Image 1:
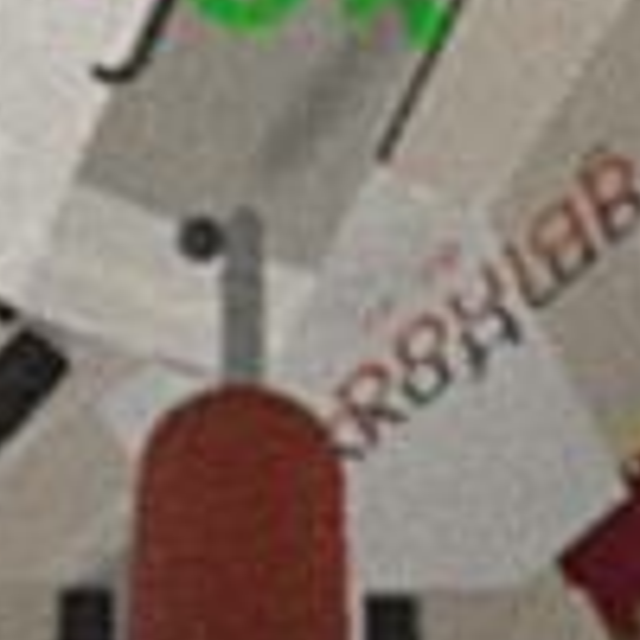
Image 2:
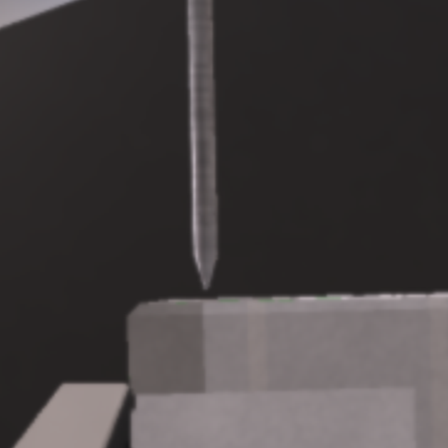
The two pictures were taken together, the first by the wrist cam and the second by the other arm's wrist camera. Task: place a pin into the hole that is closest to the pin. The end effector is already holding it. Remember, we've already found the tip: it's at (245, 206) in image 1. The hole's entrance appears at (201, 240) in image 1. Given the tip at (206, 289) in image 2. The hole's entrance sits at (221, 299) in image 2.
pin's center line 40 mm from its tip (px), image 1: (238, 587)
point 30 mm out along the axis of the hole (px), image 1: (179, 548)
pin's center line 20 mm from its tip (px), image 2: (201, 56)
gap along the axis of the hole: 1 mm
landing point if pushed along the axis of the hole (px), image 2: (206, 300)
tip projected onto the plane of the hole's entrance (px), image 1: (245, 197)
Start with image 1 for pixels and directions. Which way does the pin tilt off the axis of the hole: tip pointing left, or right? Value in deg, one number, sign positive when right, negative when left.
0
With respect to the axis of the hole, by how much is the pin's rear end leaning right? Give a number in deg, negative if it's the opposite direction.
0
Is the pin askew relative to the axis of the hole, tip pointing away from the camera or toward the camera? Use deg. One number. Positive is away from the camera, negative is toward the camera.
3
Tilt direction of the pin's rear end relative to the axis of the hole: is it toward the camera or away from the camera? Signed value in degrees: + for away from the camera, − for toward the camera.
-3
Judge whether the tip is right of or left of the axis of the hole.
right
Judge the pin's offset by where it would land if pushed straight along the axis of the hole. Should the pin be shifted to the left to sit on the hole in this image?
Yes
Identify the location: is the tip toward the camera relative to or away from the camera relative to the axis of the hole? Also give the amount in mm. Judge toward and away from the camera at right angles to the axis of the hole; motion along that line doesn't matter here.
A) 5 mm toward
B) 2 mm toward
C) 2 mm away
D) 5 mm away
B
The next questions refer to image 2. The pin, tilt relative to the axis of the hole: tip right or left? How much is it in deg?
left, 1 degree
